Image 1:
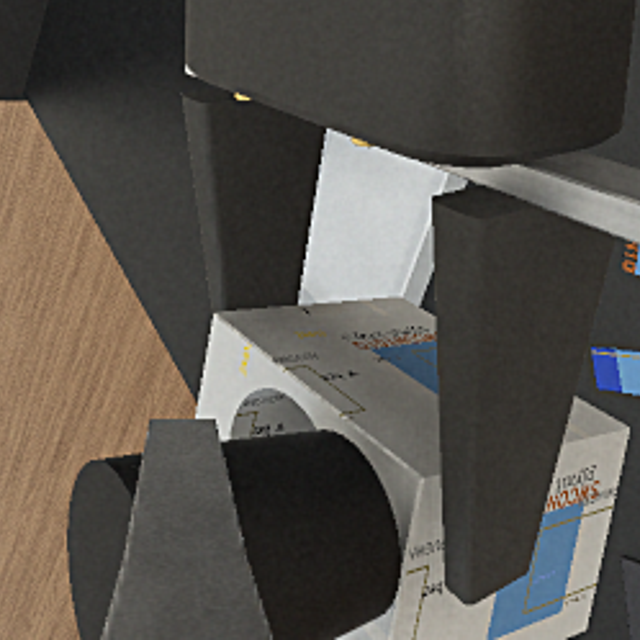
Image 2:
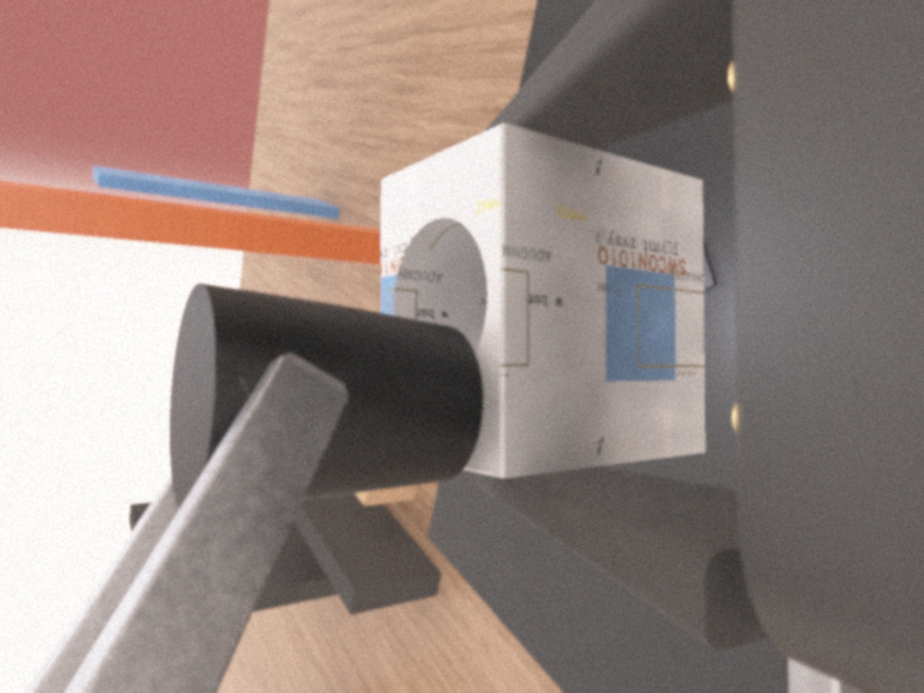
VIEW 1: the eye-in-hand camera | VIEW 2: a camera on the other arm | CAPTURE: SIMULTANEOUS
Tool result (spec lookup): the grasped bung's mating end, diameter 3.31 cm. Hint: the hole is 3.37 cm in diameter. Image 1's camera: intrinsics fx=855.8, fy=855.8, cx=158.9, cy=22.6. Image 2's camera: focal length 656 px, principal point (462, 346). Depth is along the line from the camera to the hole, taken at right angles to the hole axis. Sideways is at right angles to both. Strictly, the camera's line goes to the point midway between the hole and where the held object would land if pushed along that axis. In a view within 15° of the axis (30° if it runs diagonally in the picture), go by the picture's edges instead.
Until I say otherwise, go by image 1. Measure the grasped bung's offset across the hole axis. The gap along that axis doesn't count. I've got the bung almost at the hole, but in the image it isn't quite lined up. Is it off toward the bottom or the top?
bottom

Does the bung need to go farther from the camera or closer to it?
Farther from the camera, by 18.7 mm.

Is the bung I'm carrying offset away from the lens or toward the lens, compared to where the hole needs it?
It's offset toward the lens.

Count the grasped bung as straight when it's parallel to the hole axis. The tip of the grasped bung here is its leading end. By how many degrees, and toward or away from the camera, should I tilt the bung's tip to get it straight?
5 degrees, away from the camera.

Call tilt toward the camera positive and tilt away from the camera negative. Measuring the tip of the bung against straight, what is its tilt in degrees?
+5°

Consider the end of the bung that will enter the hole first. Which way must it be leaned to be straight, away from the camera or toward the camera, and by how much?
Away from the camera, 5°
